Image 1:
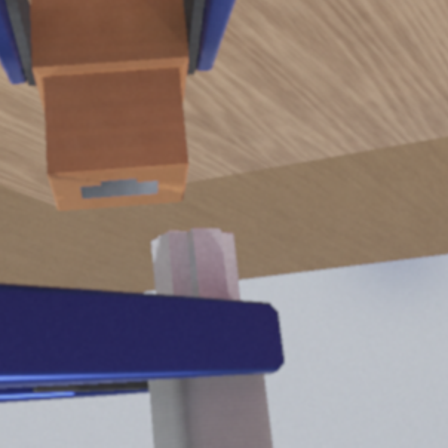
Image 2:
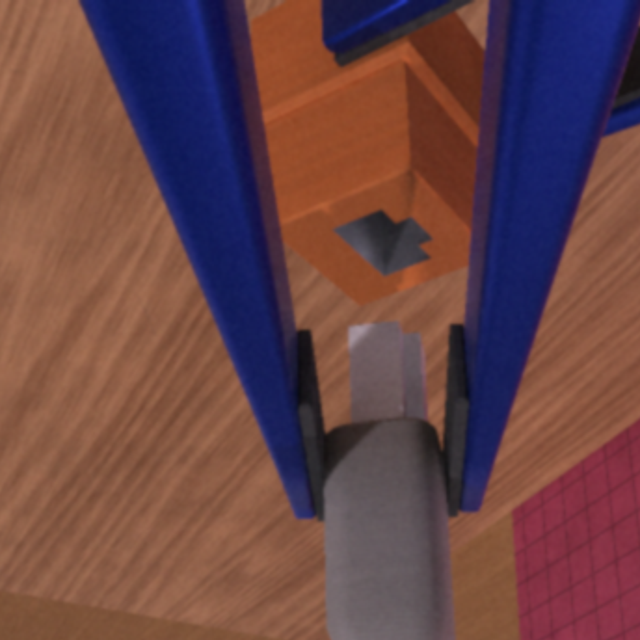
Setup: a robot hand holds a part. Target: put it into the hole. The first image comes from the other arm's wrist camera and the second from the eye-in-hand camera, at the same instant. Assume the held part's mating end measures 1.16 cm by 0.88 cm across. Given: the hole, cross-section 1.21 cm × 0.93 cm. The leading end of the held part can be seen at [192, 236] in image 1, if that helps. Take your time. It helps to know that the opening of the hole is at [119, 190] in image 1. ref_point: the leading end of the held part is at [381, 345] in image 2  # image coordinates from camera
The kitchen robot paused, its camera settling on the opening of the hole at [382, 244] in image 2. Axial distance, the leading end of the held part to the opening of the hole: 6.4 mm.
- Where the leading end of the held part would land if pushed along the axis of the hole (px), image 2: [379, 304]
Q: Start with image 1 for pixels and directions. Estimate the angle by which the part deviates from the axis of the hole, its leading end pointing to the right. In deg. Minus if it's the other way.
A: 0
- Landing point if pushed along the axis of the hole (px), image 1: [188, 197]
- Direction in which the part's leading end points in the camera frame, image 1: [-0.08, -0.91, 0.41]
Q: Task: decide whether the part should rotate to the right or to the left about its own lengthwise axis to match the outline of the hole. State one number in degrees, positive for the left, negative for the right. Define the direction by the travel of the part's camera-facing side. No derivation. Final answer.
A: 23
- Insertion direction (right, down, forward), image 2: [-0.04, -0.91, 0.41]
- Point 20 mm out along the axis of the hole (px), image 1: [128, 319]
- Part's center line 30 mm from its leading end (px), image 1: [211, 433]
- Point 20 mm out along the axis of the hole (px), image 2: [388, 383]
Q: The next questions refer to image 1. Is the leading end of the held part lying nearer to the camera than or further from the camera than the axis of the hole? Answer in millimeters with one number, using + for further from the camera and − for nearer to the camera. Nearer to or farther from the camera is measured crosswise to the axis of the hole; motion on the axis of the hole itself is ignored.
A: 7.9
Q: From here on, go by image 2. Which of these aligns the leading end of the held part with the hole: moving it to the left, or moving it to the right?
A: Right
